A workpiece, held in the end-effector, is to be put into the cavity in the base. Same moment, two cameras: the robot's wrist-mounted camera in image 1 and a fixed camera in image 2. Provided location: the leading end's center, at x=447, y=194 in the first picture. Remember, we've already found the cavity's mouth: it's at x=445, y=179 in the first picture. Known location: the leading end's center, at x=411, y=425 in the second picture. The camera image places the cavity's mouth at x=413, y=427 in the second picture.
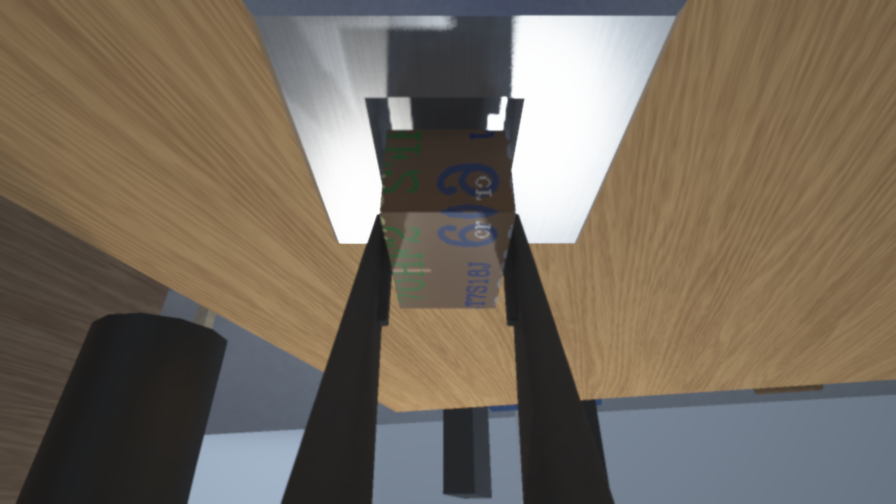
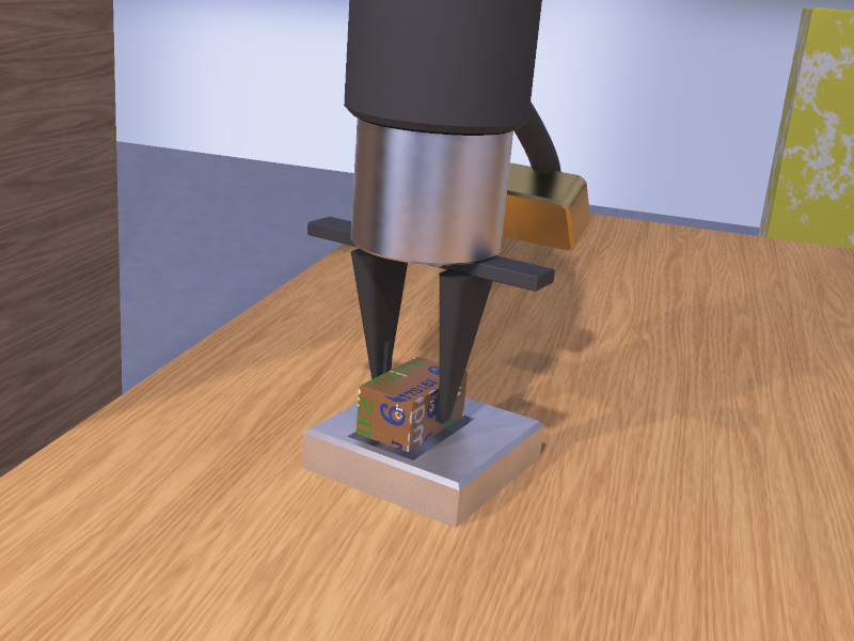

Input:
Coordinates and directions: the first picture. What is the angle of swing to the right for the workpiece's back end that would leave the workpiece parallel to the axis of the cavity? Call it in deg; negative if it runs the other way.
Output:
0
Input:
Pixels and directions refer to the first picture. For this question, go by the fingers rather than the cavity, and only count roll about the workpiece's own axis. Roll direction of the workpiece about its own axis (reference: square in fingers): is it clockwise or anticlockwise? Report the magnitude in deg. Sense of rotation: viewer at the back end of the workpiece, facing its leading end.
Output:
0°
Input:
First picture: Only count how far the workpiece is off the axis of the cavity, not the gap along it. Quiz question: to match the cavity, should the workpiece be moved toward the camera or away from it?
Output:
Toward it
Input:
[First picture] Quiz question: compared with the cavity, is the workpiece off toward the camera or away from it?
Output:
Away from it
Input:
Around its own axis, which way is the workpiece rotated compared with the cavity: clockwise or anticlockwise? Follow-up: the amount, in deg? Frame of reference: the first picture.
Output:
0°
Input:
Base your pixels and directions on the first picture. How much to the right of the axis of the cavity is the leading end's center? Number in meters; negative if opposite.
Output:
0.0006
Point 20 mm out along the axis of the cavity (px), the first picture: x=445, y=245
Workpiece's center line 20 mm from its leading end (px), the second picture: x=414, y=383
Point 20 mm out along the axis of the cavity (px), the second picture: x=416, y=385
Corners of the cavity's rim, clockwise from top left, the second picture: x=347, y=436, x=413, y=398, x=475, y=418, x=413, y=460
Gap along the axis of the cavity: 0.0023 m
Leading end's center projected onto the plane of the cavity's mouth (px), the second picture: x=410, y=430
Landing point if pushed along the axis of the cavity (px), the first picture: x=447, y=187
